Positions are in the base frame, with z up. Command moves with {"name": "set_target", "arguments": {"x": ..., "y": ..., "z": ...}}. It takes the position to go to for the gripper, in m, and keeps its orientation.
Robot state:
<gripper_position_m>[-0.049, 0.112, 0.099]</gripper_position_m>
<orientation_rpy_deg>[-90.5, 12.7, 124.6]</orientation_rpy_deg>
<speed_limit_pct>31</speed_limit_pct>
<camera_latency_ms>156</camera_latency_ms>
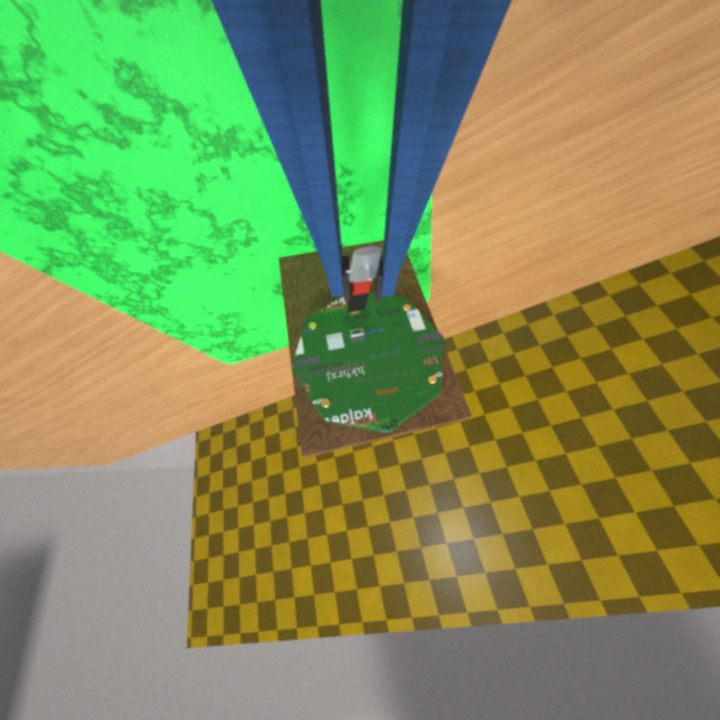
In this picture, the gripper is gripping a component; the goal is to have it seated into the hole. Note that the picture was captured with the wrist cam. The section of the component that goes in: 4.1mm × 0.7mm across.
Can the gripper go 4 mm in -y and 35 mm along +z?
{"name": "set_target", "arguments": {"x": -0.049, "y": 0.108, "z": 0.134}}
